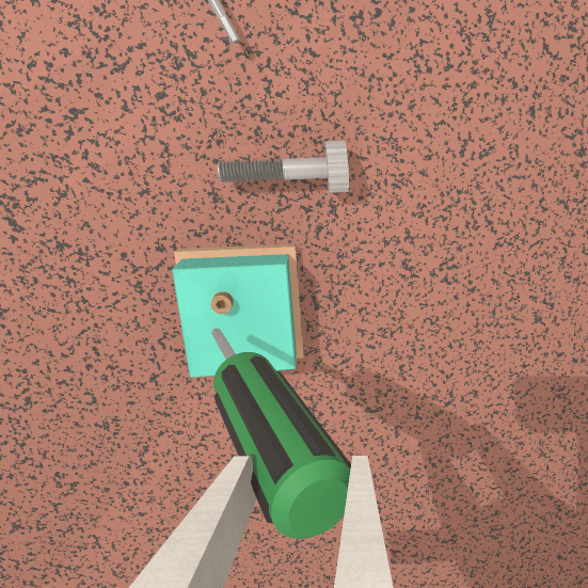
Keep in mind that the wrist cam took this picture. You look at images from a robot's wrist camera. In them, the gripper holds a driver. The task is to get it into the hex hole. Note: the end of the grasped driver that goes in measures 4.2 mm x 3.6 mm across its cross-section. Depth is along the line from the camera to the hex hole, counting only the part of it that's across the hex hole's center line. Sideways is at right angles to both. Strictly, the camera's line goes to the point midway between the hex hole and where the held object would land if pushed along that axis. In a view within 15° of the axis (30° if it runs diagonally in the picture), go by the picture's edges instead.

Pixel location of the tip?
[216, 331]
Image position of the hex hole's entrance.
[221, 304]
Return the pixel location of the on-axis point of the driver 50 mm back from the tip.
[243, 377]
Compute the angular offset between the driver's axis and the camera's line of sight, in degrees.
22°
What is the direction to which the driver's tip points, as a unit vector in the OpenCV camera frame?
[-0.49, -0.28, 0.82]
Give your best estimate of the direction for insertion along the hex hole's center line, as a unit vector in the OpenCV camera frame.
[-0.17, -0.33, 0.93]
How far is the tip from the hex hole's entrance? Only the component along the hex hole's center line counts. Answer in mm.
17 mm
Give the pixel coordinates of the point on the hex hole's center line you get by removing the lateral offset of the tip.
[214, 317]
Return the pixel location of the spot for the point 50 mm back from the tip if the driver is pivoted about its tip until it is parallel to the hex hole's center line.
[190, 387]
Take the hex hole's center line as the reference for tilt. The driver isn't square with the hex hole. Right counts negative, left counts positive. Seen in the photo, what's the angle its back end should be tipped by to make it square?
17°
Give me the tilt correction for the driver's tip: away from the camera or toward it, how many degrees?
Toward the camera, 11°
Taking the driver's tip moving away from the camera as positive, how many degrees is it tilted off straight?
11°
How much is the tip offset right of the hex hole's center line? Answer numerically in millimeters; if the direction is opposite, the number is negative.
3
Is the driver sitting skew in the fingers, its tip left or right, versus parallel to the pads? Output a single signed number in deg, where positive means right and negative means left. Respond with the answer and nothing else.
-30
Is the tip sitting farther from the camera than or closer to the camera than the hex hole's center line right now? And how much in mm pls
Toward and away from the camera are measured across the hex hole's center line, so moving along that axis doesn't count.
farther, 6 mm
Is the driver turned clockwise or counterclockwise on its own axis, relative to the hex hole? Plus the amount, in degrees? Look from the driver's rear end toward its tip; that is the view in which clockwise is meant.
Hard to tell from this view: probably between 24° clockwise and 6° counterclockwise. A closer look or another angle would help.
